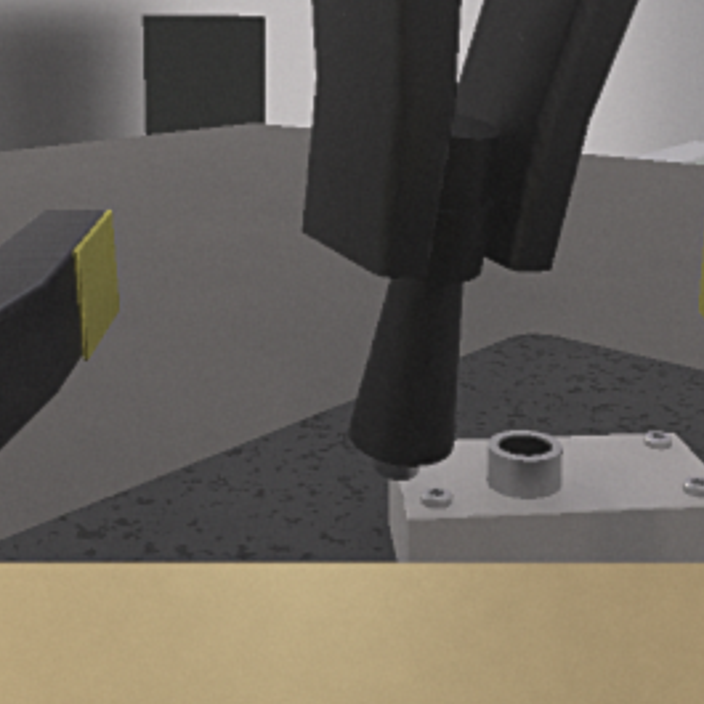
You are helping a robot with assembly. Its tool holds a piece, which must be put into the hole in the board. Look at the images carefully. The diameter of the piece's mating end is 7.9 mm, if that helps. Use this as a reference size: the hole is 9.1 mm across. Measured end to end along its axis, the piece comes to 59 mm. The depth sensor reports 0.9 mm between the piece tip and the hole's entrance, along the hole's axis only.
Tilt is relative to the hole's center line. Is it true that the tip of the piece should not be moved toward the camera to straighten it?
No
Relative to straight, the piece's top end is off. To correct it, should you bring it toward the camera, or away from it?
away
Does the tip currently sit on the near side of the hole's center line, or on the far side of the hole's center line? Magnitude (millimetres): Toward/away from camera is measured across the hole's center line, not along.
13.3 mm to the near side
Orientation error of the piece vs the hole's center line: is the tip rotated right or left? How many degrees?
8° left
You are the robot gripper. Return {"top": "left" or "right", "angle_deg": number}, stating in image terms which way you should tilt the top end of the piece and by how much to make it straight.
{"top": "left", "angle_deg": 8}
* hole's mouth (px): (525,445)
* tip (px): (395,467)
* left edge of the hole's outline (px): (499,444)
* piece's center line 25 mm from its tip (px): (418,331)
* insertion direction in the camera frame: [-0.01, 0.99, 0.15]
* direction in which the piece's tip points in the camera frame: [-0.15, 0.95, 0.29]
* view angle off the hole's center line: 67°
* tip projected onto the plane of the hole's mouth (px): (395,472)
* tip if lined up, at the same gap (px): (525,440)
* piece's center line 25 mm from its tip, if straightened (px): (397,321)
